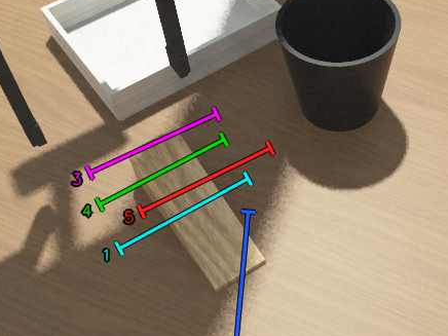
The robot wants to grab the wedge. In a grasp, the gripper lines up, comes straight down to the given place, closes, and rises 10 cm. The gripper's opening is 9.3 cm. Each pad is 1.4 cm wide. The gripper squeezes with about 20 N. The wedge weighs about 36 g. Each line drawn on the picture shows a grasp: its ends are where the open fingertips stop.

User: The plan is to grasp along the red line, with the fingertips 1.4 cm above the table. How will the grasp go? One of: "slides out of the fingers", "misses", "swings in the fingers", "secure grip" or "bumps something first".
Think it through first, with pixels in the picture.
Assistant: Open fingertips: [141, 211] and [270, 148]
Way in: clear.
The fingers overlap it by 0.8 cm from their tips.
Width at the pads: 3.4 cm
Once gripped, the pads press on it head-on.
Weight: about 36 g
Center of mass: [184, 195], 0.1 cm horizontally from the middle of where it's gripped
The pads can hold that.
Answer: secure grip
